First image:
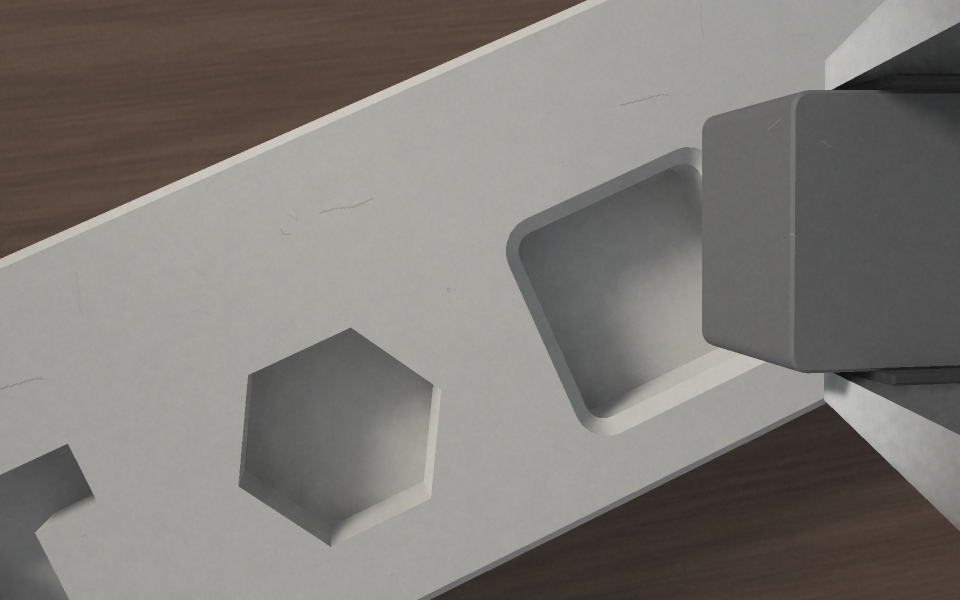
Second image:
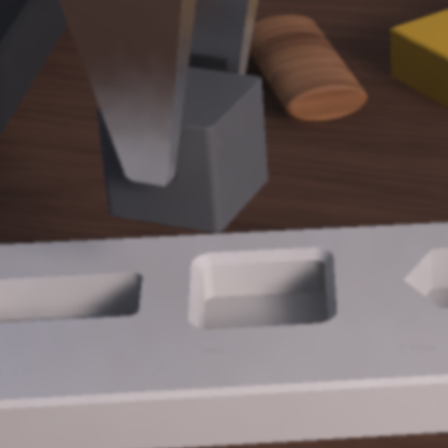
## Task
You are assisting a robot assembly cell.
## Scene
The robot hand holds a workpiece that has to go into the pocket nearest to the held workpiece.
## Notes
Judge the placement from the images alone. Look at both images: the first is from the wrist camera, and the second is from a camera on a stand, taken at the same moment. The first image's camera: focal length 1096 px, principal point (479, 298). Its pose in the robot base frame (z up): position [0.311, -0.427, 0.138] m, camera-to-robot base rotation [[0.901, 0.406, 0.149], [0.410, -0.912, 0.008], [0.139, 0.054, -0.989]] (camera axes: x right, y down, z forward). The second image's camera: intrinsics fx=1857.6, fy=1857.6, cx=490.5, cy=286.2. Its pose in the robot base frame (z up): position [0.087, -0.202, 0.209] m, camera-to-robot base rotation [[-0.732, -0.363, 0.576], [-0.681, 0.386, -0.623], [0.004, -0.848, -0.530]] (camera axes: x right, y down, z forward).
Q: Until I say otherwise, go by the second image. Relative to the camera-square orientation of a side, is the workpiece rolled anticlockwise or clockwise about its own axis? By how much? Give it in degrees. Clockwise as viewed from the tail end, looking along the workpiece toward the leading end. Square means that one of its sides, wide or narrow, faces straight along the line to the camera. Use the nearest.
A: 28 degrees clockwise

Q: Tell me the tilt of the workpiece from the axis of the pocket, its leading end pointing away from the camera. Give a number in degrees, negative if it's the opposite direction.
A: -1

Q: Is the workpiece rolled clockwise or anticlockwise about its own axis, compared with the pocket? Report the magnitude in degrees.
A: 24 degrees clockwise

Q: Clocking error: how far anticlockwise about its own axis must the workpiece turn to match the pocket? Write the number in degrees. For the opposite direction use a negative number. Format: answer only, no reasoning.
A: +24

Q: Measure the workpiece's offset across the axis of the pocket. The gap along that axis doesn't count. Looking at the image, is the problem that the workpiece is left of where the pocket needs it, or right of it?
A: It's left of it.

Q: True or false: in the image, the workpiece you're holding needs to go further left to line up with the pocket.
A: False

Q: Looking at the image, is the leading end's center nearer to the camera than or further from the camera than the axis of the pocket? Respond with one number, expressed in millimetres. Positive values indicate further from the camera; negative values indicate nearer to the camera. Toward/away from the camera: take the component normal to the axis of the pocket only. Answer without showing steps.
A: -1.9

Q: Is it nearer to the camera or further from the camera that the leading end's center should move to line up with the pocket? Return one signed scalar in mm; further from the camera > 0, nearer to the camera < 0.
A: +1.9
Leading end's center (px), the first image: (809, 229)
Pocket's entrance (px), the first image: (648, 291)
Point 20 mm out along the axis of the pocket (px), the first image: (699, 300)
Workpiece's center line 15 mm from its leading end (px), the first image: (878, 230)
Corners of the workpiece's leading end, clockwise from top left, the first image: (701, 115), (917, 115), (913, 339), (700, 346)
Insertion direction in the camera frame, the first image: [-0.14, -0.05, 0.99]
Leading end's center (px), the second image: (189, 196)
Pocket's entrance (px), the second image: (262, 287)
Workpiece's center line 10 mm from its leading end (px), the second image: (185, 153)
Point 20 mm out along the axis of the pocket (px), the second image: (256, 205)
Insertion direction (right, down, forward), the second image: [0.00, 0.85, 0.53]
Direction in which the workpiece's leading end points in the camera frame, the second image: [0.00, 0.86, 0.52]
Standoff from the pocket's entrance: 24.4 mm
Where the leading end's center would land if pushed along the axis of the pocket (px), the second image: (199, 296)
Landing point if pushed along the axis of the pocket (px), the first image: (729, 231)

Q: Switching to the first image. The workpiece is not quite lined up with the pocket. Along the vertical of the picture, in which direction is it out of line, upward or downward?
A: Upward

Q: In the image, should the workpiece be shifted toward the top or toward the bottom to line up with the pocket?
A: Toward the bottom
